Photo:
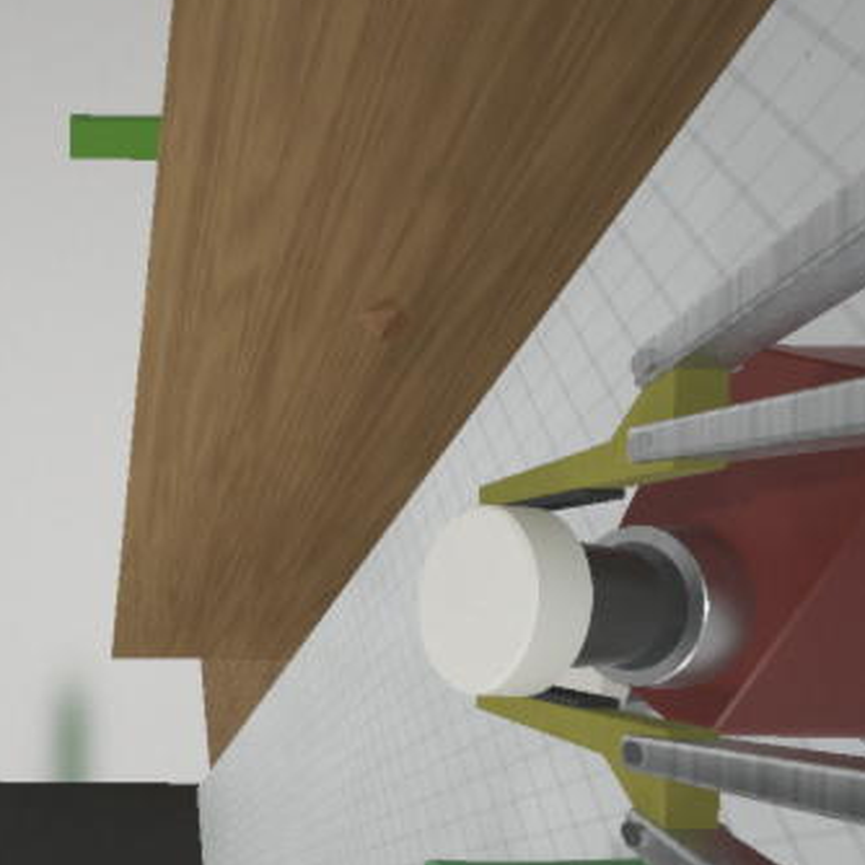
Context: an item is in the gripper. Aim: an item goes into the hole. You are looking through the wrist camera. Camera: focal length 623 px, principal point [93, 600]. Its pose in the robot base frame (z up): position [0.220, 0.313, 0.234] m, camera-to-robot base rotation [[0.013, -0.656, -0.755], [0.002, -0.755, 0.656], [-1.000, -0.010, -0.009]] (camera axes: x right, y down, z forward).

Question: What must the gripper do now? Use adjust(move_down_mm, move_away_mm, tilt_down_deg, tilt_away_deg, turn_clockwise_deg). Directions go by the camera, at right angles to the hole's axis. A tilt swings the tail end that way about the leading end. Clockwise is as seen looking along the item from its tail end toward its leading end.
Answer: adjust(-0.2, 10.8, 2, 0, 0)
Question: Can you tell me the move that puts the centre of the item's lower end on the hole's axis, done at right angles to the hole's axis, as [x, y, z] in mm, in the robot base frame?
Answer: [-8.0, 7.3, 0.0]
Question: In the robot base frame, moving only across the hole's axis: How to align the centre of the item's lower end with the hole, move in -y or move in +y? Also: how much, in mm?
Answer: 7.3 mm +y
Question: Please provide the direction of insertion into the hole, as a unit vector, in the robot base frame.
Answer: [0.00, 0.00, -1.00]
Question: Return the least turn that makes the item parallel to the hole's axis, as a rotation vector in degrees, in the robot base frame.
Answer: [2, -2, 0]
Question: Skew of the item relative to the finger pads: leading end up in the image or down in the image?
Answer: Down
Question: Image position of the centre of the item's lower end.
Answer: [610, 606]
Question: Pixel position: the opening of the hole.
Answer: [627, 606]
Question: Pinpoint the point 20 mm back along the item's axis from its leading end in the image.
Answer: [530, 602]
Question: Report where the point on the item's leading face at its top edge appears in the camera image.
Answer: [613, 548]
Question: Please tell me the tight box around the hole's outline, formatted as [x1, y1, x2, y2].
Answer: [576, 541, 688, 670]
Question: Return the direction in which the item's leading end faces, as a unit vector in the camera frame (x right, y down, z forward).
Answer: [1.00, 0.05, 0.01]
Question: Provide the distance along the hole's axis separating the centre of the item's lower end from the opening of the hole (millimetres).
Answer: 13.5
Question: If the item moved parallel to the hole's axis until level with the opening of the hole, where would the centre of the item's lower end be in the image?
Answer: [665, 607]
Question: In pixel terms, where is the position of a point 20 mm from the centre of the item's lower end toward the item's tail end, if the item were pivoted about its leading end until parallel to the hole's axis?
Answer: [530, 605]
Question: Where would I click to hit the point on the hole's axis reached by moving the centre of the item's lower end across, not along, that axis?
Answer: [576, 605]
